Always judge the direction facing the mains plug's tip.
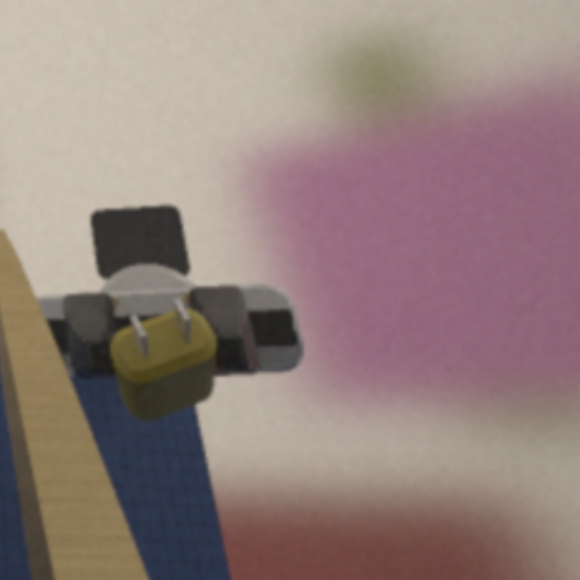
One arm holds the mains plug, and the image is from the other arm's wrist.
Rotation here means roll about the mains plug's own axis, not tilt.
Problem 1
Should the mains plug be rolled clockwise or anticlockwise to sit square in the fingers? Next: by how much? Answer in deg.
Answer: Clockwise, 18 degrees
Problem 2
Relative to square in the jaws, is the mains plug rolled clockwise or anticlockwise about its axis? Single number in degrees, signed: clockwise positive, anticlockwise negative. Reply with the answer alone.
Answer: -18
